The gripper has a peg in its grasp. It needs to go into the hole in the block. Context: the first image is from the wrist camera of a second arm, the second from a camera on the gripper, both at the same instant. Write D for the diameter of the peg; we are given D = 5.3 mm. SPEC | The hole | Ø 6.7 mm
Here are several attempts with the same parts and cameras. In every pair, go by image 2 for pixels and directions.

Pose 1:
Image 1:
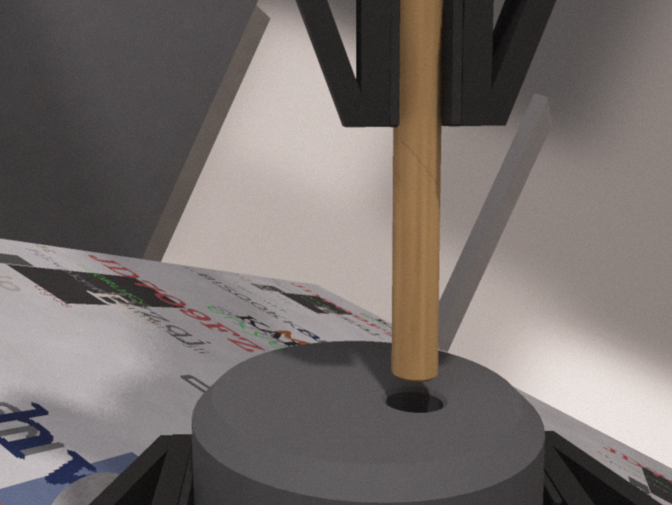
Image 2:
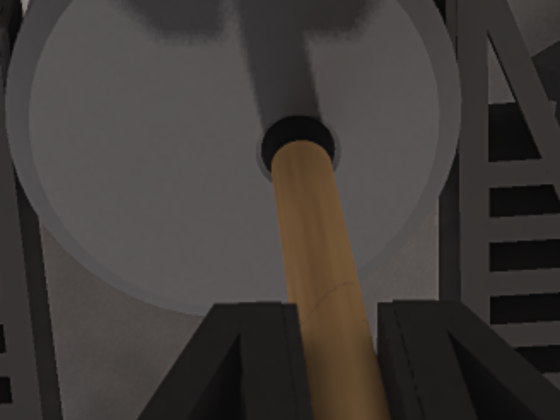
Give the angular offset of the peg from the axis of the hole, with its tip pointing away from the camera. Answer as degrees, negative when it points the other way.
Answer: 0.0
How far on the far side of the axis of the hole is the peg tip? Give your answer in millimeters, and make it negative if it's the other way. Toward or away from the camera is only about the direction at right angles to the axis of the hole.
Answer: 0
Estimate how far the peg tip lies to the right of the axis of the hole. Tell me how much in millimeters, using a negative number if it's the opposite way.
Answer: 0
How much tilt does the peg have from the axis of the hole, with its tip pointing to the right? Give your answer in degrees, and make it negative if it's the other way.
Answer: 0.0
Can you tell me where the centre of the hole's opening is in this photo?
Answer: (298, 152)
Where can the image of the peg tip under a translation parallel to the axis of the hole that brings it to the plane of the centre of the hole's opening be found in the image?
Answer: (298, 152)

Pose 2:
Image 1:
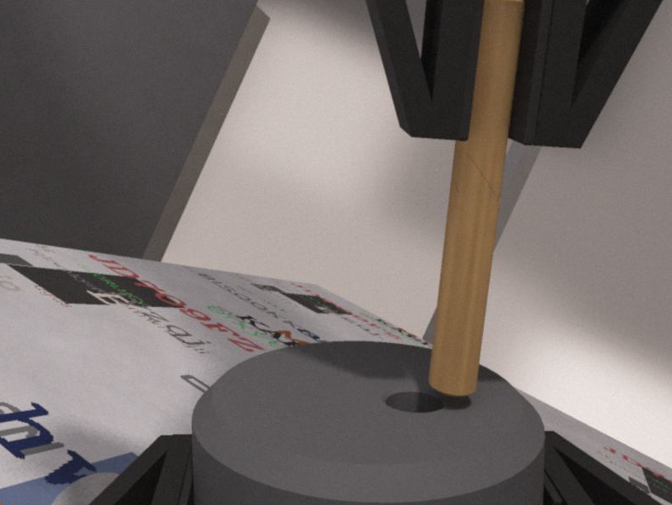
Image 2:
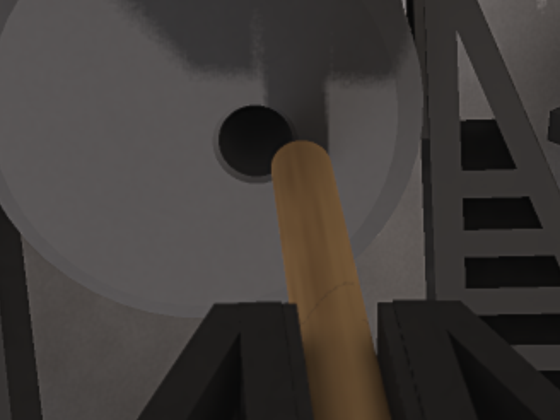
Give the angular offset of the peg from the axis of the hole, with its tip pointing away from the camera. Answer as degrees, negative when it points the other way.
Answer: -4.6
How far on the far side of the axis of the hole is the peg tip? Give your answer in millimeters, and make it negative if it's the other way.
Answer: 1
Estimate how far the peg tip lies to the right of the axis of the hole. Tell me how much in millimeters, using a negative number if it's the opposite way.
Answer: 4
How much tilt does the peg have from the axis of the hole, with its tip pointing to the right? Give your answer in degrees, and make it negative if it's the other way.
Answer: -4.6
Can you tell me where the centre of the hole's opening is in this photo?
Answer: (255, 142)
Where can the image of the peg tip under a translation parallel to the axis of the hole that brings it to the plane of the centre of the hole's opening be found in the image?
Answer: (301, 158)

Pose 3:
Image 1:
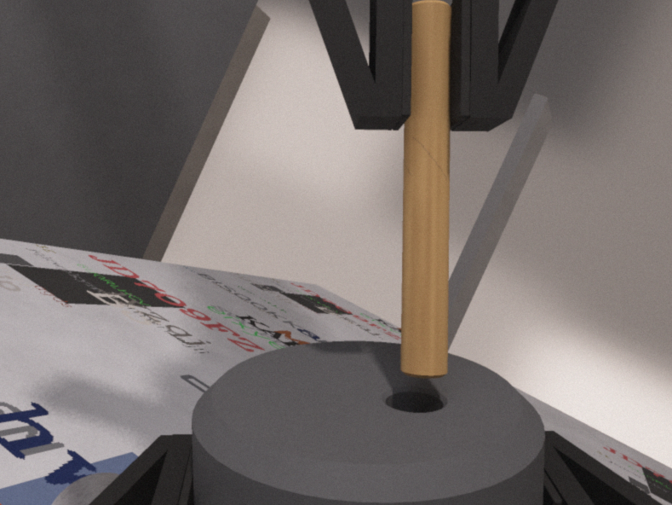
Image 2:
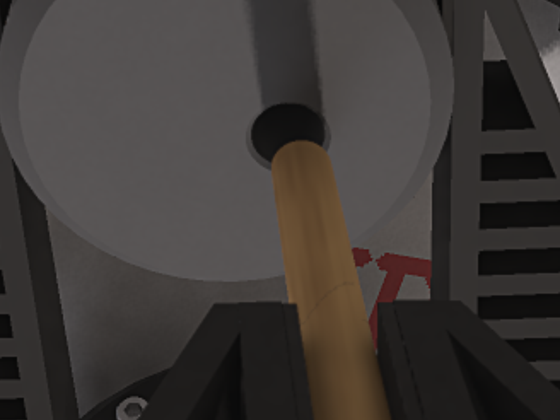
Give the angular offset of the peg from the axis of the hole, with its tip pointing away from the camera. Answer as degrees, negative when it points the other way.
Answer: 9.1
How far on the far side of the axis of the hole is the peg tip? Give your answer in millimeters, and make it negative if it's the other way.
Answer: 1
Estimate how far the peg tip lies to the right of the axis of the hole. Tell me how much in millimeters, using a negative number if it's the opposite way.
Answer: 1
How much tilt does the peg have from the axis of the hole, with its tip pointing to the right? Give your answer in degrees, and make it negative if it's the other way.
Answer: -2.2
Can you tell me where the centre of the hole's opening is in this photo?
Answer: (288, 137)
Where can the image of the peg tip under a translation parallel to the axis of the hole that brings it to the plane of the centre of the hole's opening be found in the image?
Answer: (299, 144)

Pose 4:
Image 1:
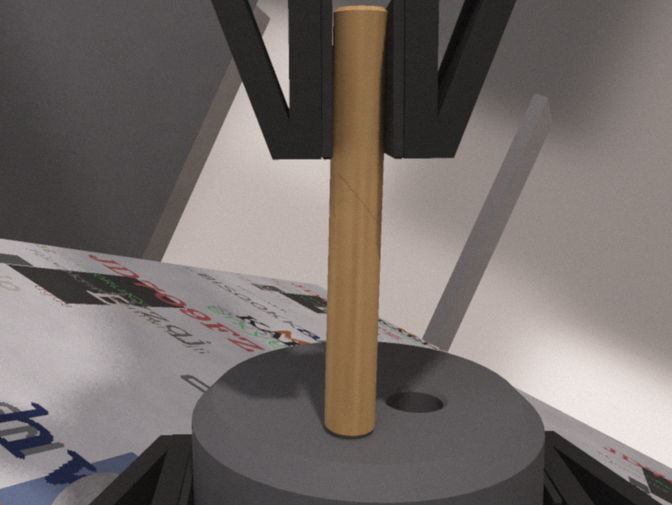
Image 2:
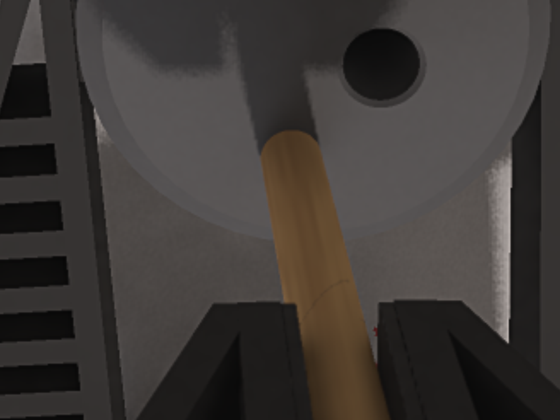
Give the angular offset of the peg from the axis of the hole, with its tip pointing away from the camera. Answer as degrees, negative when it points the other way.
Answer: -2.4
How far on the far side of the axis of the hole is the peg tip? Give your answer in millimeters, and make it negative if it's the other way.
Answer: 6
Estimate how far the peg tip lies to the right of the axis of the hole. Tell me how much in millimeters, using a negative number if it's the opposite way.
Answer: -10
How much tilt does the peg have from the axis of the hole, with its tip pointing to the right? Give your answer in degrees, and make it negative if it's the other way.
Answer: -0.9
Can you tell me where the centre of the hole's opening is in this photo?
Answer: (382, 66)
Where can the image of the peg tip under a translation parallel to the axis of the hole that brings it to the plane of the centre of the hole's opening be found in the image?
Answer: (290, 154)
